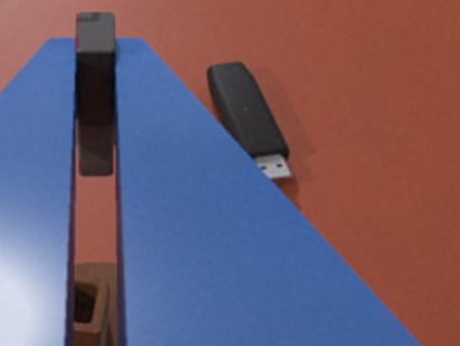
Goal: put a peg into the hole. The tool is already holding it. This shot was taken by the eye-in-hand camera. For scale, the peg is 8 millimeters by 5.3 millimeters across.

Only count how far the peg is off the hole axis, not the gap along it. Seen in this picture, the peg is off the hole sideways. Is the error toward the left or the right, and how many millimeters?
Toward the right, 2.9 mm

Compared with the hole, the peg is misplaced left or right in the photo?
Right

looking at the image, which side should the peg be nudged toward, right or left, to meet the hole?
left

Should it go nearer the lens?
Yes

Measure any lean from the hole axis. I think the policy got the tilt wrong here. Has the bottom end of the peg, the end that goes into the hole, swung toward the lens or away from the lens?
away

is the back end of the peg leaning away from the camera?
no

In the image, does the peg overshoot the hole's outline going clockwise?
No.

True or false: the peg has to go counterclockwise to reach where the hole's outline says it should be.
False.
